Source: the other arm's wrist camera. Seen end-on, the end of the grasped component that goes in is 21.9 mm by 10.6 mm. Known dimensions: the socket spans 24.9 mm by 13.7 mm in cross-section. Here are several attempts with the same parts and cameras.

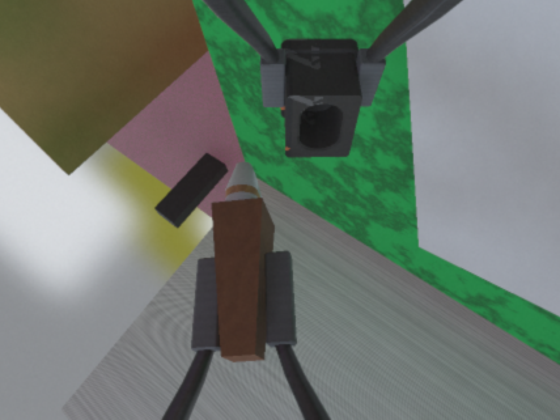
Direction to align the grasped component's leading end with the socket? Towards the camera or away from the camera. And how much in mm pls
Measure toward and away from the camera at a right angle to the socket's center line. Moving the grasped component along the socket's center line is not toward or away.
Towards, 20 mm
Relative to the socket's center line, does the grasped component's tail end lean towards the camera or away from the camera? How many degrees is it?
Away, 2°
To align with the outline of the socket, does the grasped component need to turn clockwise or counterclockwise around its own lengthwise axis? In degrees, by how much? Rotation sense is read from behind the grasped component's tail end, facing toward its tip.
Clockwise, 8°
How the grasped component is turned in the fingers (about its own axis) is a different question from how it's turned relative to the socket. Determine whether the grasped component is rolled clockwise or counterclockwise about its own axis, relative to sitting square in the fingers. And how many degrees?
0°
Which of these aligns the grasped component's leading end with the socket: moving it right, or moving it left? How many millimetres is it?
Right, 26 mm
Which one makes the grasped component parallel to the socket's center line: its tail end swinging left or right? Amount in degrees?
Left, 2°
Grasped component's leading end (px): (245, 169)
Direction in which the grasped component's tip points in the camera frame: [-0.04, -0.80, 0.60]
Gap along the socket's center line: 3 mm

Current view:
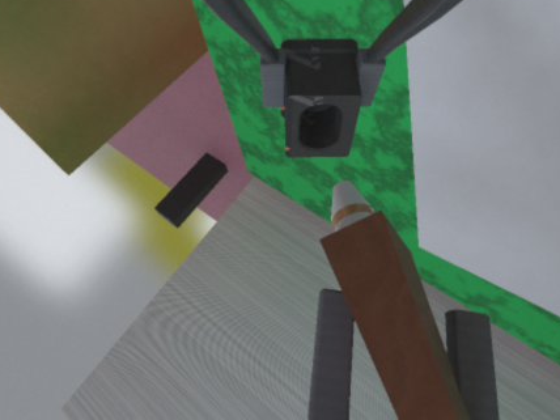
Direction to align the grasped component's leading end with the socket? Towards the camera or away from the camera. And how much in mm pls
Away, 2 mm
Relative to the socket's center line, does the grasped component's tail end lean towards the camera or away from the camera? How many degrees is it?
Towards, 9°
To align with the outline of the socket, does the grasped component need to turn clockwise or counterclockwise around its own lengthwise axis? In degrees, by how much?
Clockwise, 28°
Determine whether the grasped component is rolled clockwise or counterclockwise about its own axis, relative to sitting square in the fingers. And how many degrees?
Counterclockwise, 31°
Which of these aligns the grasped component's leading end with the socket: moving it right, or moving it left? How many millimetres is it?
Left, 6 mm
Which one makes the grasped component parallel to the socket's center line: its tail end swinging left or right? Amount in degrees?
Left, 12°
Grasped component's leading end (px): (346, 191)
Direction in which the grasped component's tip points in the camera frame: [-0.19, -0.63, 0.75]
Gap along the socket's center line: 25 mm

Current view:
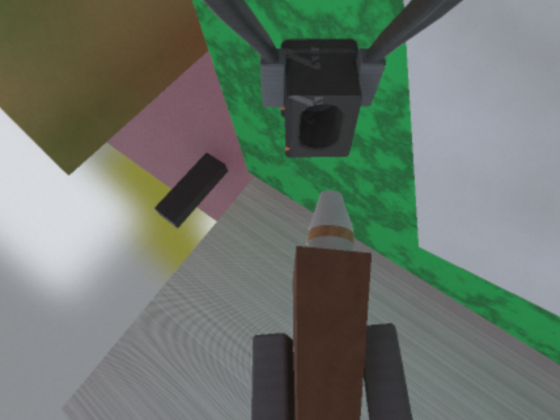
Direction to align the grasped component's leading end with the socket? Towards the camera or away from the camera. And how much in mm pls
Away, 9 mm
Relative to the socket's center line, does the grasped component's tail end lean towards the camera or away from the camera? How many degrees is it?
Away, 1°
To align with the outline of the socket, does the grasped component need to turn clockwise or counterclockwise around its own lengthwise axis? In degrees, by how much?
Counterclockwise, 1°
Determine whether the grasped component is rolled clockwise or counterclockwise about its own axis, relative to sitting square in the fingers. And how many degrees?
Clockwise, 16°
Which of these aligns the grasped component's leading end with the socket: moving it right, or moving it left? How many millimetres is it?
Left, 1 mm
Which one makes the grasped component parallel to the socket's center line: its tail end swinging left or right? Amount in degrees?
Right, 6°
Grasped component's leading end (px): (329, 200)
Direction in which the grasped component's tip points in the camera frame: [0.09, -0.79, 0.61]
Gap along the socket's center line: 30 mm

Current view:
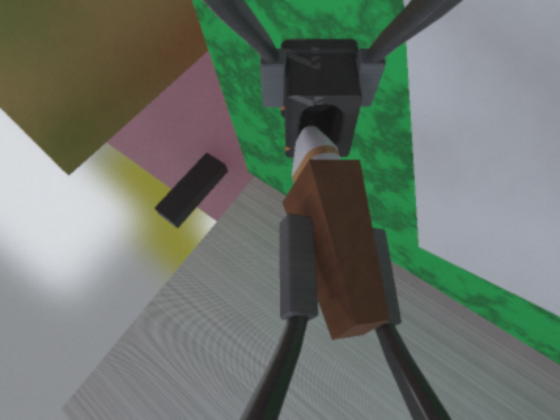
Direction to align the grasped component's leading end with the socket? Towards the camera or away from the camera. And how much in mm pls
Towards, 2 mm
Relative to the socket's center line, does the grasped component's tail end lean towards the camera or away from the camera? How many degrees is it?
Away, 1°
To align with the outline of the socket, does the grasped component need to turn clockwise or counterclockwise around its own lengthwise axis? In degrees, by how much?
Counterclockwise, 18°
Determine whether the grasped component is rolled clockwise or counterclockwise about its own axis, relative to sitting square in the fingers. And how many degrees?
Counterclockwise, 5°
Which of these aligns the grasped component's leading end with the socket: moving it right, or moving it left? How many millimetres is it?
Right, 5 mm
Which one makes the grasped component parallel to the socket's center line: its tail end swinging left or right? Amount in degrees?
Left, 10°
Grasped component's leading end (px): (306, 136)
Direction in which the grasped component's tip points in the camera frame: [-0.18, -0.76, 0.62]
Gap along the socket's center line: 1 mm
